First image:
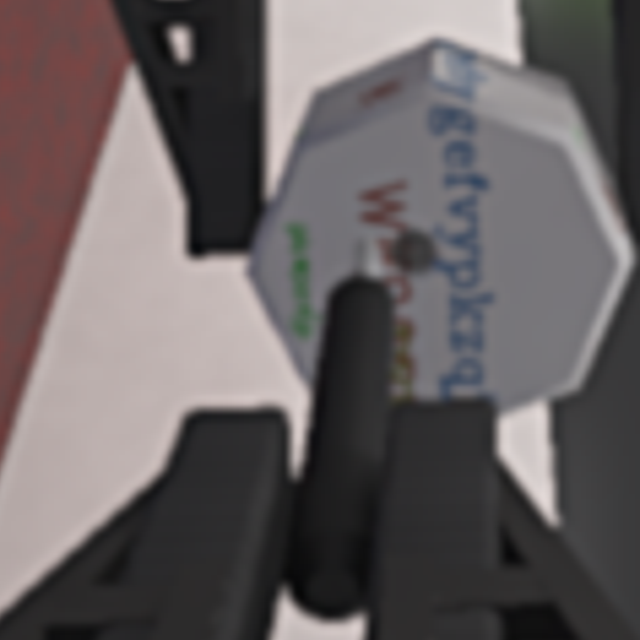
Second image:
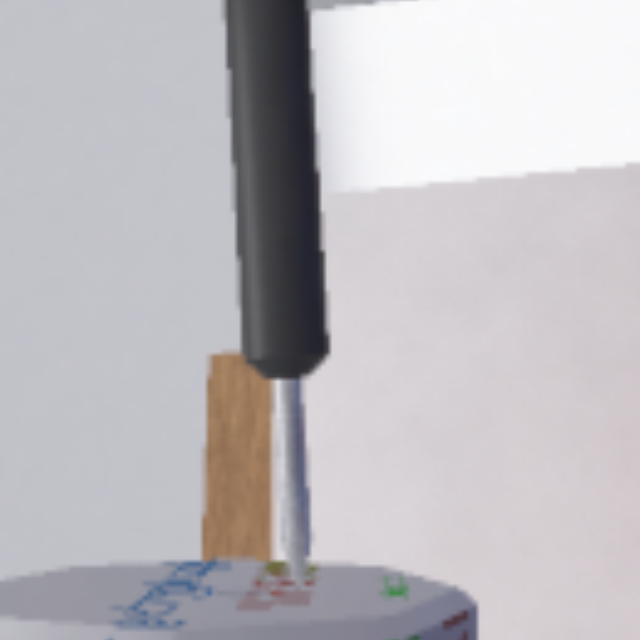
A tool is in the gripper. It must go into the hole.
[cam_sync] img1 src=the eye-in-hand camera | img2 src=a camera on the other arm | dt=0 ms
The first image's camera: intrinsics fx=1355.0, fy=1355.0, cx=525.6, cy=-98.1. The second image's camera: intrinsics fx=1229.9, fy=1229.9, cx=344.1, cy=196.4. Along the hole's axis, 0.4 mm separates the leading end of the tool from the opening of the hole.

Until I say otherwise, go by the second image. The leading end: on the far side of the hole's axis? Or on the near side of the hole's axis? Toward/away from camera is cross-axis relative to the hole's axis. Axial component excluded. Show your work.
The second image: leading end at (299, 589), hole at (241, 591)
The first image: leading end at (367, 236), hole at (412, 254)
Let g be the gap along the axis, d the offset away from the second image's camera, and s the offset to the right in the second image
s ≈ 4.1 mm
In the second image it looks 0.0 mm out along the axis: 0.99 g + 0.13 d = 0.0
In the first image it looks -1.2 mm out along the axis: 0.43 g + 0.87 d + 0.22 s = -1.2
Solving: g = 0.3 mm, d = -2.6 mm
Answer: near side

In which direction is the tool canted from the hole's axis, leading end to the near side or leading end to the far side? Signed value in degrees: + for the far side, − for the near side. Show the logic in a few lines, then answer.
If it were straight, the tool would be seen about 82° from end-on
It's seen about 80° from end-on
Its back end leans 82 - 80 = 2° to the near side, so its leading end points to the far side
Answer: +2
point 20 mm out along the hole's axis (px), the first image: (397, 361)
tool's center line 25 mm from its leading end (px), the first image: (355, 357)
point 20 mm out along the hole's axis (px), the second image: (244, 309)
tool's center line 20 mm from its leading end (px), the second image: (283, 300)
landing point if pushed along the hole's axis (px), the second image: (299, 595)
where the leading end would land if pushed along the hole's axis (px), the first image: (368, 234)

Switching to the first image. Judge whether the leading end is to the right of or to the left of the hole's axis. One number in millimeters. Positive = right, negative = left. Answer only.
-4.6

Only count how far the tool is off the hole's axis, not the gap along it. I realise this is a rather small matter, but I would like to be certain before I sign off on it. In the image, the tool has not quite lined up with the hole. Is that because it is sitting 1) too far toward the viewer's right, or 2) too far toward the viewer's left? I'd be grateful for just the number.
2
